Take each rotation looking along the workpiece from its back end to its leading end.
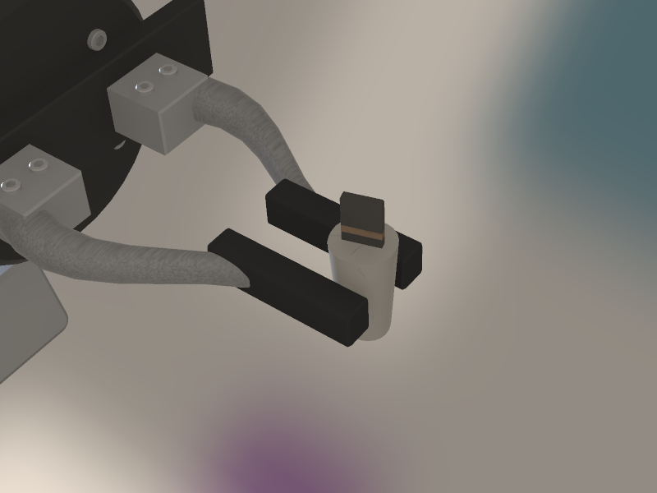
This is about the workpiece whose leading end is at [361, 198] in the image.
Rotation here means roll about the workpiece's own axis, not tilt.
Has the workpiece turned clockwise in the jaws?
yes
